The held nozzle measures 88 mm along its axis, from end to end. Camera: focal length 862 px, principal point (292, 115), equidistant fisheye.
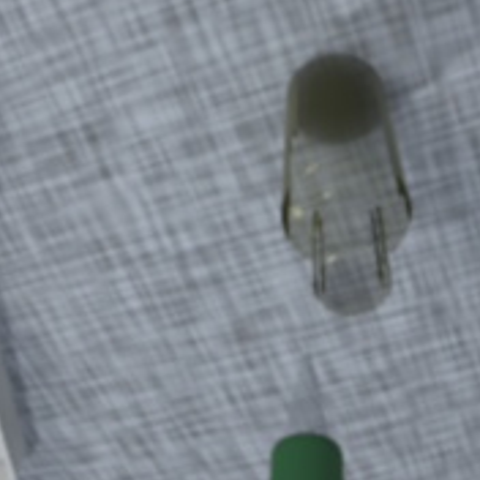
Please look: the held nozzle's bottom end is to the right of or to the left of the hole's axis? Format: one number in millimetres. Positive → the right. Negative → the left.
-11

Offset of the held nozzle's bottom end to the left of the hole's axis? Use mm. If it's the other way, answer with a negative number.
11
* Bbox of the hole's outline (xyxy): [321, 260, 383, 310]
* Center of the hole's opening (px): (352, 285)
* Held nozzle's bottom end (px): (306, 355)
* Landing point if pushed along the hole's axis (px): (305, 278)
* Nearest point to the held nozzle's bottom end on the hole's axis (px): (359, 363)

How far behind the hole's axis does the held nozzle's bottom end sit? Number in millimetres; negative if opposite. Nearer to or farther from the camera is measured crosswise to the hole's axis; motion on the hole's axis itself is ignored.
-3

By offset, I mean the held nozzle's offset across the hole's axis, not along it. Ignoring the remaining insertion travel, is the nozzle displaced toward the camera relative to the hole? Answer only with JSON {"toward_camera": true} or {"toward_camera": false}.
{"toward_camera": true}
